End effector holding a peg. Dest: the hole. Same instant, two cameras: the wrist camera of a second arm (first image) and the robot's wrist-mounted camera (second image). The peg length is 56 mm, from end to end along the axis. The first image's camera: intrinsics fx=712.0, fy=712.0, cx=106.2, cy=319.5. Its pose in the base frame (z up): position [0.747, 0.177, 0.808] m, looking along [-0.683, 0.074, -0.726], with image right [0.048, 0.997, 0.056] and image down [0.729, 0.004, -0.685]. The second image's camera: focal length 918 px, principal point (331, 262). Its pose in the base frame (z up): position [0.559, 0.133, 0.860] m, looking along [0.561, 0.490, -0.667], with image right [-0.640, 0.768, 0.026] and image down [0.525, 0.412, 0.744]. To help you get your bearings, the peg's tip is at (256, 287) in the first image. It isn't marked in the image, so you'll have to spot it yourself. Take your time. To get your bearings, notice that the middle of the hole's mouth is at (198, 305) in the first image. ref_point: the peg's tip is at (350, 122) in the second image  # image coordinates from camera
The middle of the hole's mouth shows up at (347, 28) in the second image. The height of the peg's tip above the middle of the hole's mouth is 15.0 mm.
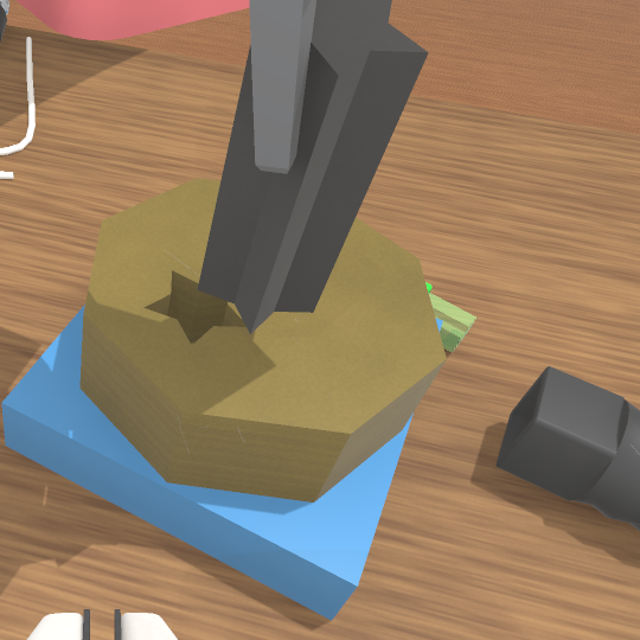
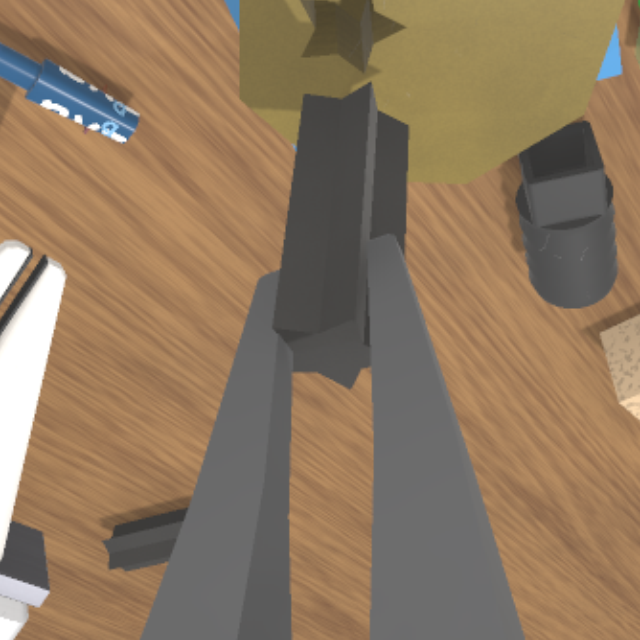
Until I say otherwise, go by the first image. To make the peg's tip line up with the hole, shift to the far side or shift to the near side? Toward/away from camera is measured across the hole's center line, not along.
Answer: Far side
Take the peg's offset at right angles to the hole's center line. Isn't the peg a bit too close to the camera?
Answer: Yes
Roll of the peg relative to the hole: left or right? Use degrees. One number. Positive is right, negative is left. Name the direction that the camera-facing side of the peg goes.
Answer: -1.0
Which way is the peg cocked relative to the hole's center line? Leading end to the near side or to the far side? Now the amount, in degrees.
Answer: 7.0 deg to the far side
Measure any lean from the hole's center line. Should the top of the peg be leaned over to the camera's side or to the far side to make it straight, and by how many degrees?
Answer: To the far side, 7.0 degrees.
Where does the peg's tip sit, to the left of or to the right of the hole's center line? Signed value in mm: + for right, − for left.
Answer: 10.9
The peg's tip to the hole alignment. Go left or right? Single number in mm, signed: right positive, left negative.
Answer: -10.9
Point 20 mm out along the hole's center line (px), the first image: (212, 236)
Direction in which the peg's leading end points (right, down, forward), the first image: [-0.03, 0.59, 0.80]
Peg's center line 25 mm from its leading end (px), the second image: (343, 213)
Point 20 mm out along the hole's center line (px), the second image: (351, 87)
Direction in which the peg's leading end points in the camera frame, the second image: [0.07, -0.79, 0.61]
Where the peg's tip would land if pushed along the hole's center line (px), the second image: (348, 77)
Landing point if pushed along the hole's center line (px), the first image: (242, 337)
